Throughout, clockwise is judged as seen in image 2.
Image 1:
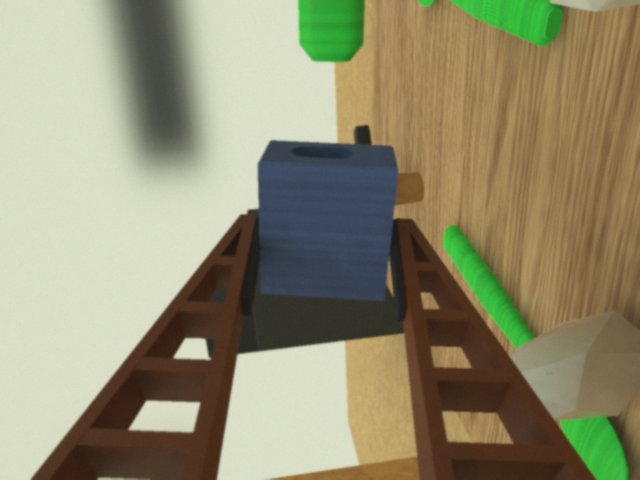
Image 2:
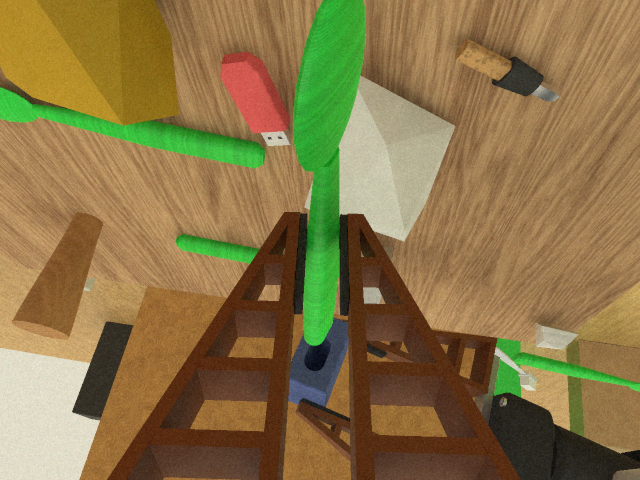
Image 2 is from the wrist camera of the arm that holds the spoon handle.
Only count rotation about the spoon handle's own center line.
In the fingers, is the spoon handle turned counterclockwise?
no
